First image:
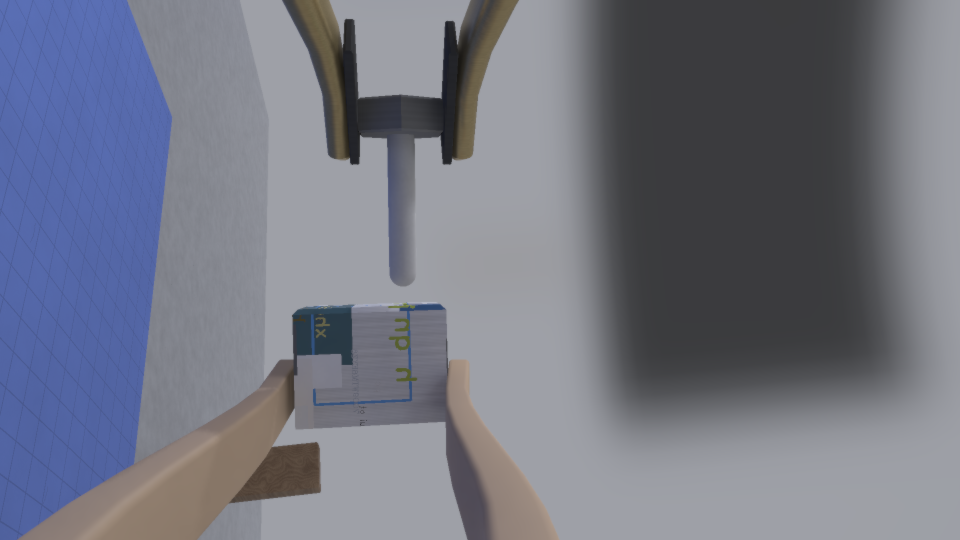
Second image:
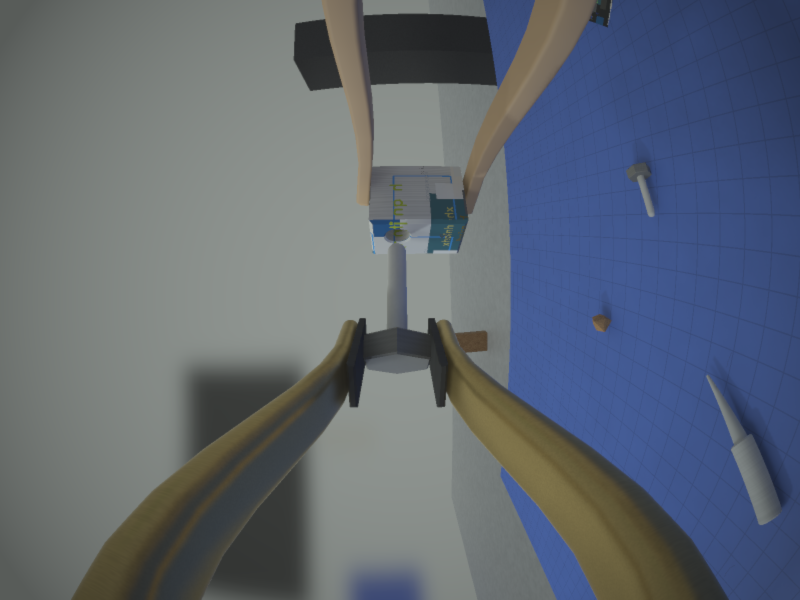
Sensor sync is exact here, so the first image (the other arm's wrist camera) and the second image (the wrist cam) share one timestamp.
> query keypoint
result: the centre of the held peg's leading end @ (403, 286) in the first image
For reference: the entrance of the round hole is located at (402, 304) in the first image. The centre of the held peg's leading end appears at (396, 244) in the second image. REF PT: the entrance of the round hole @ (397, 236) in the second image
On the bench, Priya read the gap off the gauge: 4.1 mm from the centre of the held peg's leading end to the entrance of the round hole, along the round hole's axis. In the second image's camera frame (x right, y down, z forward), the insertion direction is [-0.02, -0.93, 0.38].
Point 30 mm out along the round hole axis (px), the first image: (398, 170)
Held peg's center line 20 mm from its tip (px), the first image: (401, 196)
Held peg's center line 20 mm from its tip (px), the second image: (396, 298)
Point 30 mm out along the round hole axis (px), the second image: (399, 320)
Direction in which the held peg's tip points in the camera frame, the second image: [-0.01, -0.89, 0.45]
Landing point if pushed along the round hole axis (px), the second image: (396, 234)
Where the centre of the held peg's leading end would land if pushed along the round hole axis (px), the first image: (403, 304)

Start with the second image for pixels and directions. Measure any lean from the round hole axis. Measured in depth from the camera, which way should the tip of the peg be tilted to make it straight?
Toward the camera

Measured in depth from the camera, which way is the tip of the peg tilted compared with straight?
Away from the camera

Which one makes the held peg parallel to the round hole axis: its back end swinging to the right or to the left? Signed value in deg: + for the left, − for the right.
-1
